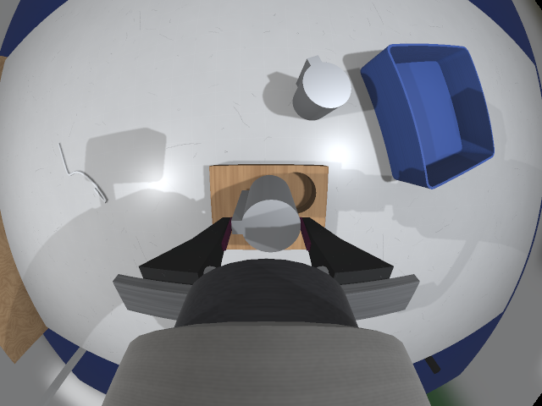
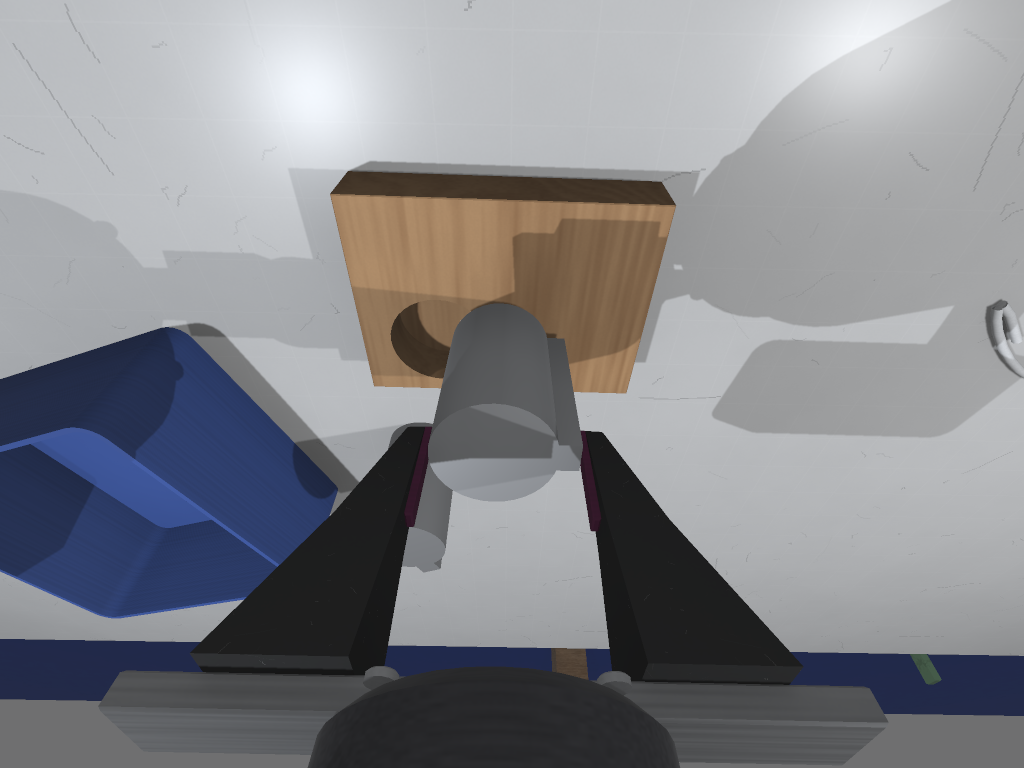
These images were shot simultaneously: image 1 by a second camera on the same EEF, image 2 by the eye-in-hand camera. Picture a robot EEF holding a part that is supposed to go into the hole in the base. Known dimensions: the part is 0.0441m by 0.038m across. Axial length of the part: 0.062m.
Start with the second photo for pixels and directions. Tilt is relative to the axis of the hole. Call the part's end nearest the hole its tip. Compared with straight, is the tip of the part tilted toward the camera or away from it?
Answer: The tip is tilted 8° away from the camera.

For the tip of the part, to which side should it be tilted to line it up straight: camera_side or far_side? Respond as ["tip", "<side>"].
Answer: ["tip", "camera_side"]

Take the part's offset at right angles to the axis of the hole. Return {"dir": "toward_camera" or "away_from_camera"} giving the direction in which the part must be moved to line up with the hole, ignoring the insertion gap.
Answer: {"dir": "away_from_camera"}

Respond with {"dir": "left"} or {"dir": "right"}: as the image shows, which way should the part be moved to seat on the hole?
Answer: {"dir": "left"}

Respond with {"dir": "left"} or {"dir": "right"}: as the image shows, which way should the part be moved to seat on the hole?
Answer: {"dir": "left"}
